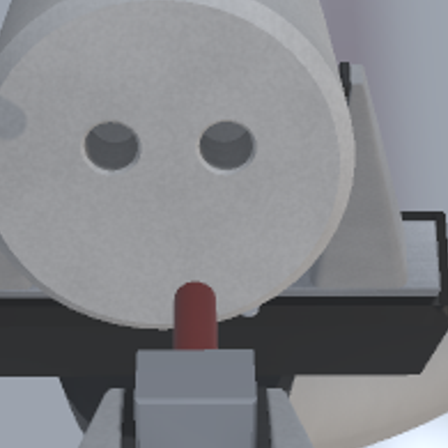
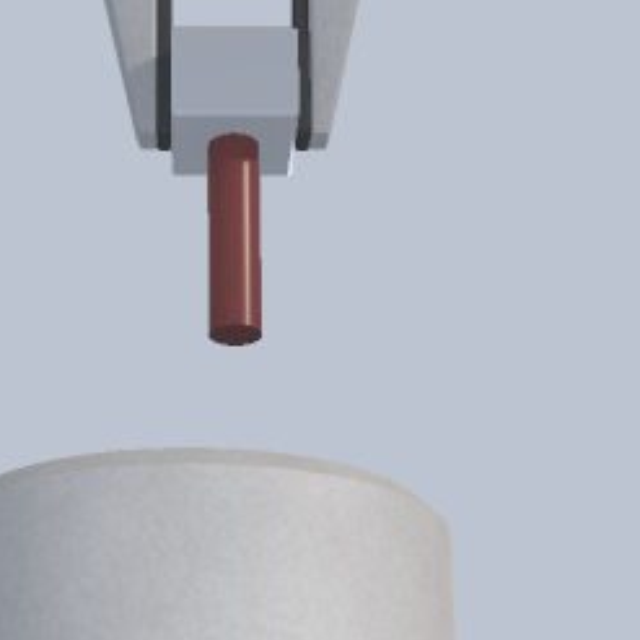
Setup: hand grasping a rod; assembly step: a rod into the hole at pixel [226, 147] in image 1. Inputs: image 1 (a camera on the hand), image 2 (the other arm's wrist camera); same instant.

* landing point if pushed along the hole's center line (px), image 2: [236, 495]
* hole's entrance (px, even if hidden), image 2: [273, 535]
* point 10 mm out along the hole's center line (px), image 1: [227, 177]
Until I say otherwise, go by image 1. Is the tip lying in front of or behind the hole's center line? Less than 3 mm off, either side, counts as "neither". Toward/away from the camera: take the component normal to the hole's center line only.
behind
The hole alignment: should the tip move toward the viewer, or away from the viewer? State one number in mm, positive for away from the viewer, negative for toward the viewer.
-14.7
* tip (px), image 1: [195, 299]
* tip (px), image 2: [235, 335]
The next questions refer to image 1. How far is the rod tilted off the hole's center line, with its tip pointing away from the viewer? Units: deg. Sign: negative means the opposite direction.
0
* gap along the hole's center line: 18.2 mm
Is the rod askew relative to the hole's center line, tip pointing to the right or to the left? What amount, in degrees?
0°
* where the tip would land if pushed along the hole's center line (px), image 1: [194, 237]
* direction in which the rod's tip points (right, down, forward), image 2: [0.00, 0.95, -0.31]
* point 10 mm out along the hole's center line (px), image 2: [272, 452]
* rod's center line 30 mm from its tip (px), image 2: [232, 92]
